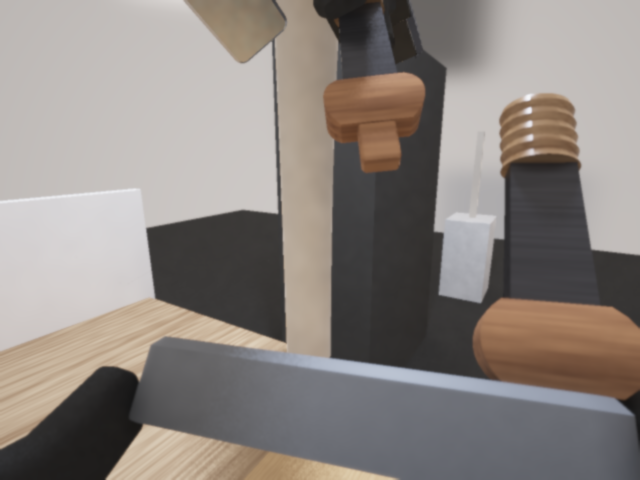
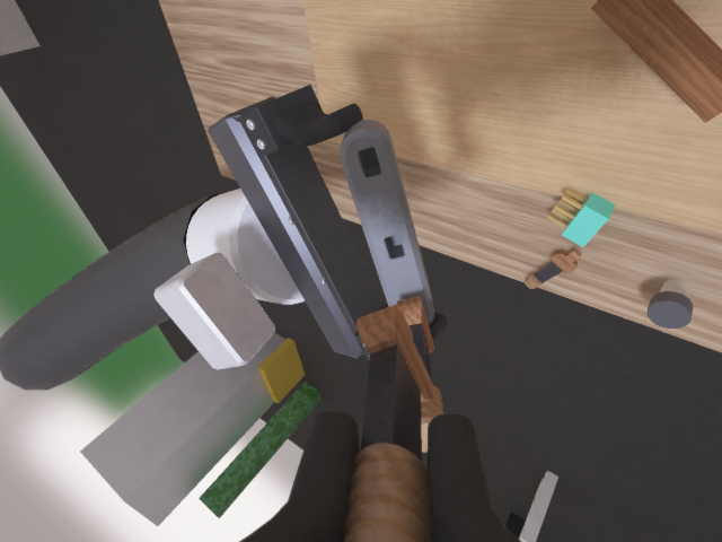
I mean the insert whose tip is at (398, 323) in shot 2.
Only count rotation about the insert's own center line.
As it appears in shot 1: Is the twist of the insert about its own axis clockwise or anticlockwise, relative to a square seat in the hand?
Clockwise
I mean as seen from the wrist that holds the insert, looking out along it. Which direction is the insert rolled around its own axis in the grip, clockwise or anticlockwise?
Anticlockwise
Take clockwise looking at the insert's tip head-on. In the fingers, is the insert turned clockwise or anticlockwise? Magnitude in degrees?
Clockwise, 22 deg
